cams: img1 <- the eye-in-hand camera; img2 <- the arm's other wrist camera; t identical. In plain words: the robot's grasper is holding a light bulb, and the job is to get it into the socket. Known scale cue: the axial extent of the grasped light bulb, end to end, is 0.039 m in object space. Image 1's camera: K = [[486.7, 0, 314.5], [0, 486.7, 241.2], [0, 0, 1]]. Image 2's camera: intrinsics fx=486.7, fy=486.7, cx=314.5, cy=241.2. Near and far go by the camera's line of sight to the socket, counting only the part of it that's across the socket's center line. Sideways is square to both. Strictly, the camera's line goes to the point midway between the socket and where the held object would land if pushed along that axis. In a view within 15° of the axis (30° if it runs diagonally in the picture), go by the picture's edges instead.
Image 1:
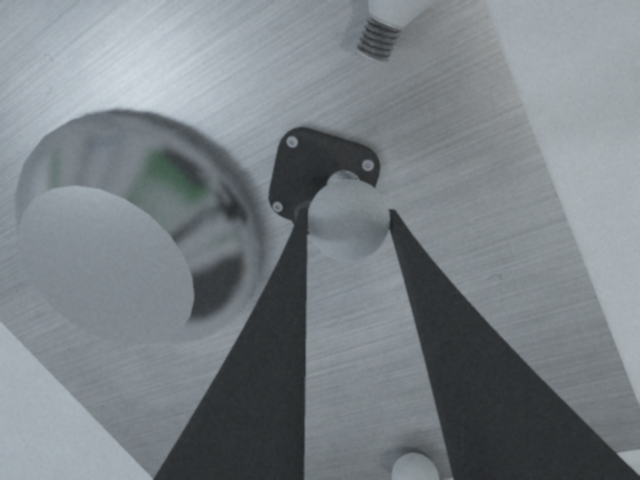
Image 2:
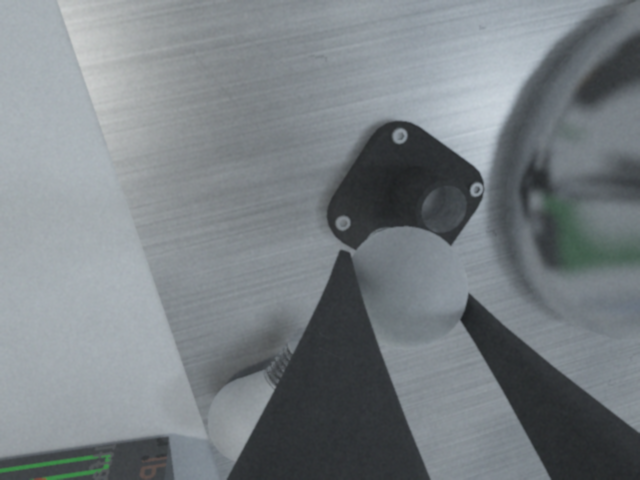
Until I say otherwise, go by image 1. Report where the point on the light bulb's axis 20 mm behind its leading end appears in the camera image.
(347, 210)
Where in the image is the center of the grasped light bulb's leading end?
(343, 185)
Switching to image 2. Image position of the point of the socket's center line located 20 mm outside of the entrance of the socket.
(485, 233)
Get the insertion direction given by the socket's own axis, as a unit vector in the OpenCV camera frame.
[-0.21, -0.32, 0.92]
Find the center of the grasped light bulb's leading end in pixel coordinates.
(386, 248)
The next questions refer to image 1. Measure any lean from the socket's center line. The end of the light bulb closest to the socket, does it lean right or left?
It leans left.
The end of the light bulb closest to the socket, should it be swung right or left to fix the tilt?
It should be swung right.
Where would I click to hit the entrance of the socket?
(310, 216)
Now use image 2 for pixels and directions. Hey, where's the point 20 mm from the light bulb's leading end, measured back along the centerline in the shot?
(399, 275)
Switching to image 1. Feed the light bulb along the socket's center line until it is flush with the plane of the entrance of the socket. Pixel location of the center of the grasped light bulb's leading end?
(343, 184)
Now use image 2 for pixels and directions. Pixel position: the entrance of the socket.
(444, 209)
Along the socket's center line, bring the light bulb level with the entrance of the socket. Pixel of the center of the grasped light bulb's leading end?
(384, 247)
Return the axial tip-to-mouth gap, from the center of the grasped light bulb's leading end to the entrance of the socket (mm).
1.3
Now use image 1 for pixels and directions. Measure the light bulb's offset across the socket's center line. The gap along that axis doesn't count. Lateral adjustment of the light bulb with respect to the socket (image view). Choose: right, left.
Left
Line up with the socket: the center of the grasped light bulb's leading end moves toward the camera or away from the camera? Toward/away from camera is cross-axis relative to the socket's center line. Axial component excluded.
away
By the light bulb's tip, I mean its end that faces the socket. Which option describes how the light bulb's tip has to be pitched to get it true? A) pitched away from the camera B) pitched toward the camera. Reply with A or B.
B
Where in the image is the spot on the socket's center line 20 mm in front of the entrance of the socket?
(298, 243)
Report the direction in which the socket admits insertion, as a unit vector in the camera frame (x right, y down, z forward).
[0.20, -0.49, 0.85]
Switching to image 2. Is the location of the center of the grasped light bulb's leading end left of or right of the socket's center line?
left
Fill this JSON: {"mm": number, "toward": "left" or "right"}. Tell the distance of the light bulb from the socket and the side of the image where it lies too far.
{"mm": 15.8, "toward": "left"}
